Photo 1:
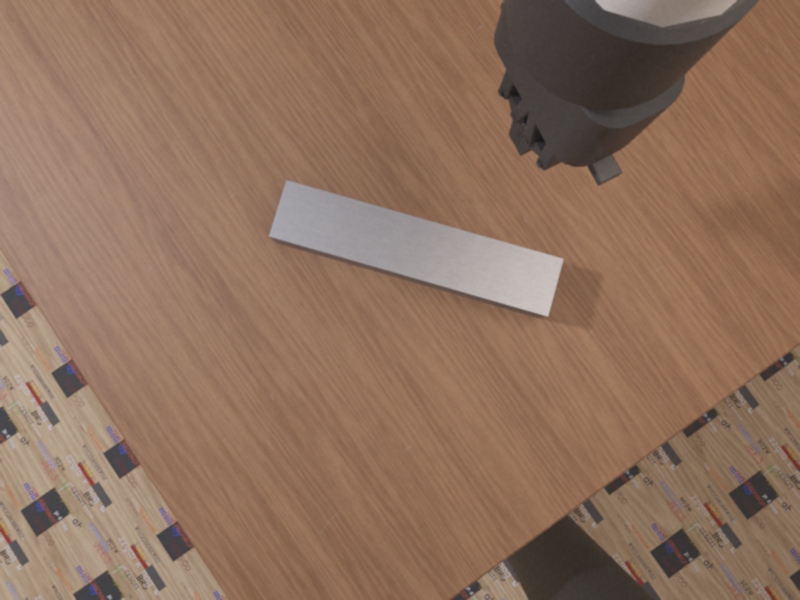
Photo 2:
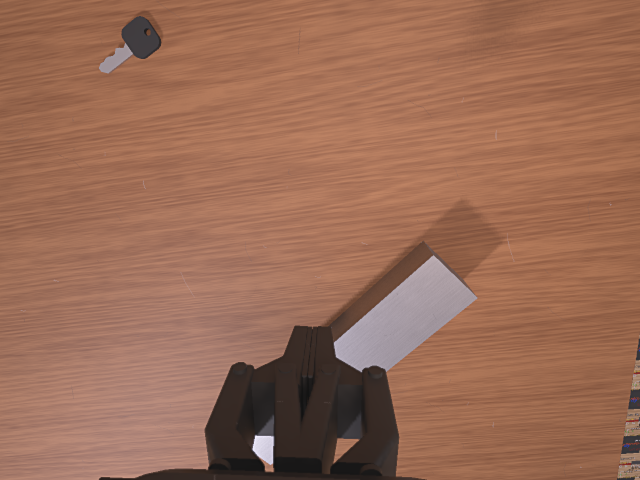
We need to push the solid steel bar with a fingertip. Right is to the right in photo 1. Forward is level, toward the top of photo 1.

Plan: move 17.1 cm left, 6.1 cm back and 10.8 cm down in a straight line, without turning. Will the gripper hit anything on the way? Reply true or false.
true
